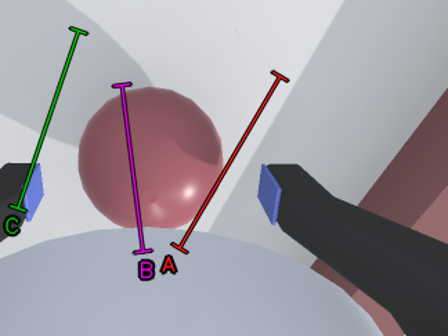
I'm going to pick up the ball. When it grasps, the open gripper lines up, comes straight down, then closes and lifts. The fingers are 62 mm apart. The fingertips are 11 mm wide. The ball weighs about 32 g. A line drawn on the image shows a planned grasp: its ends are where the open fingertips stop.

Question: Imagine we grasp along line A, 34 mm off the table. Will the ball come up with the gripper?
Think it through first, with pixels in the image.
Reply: Open fingertips: [179, 248] and [280, 76]
Way in: clear.
The fingers overlap it by 8 mm from their tips.
They meet a corner or a slope.
That's too steep for friction to hold.
Answer: No
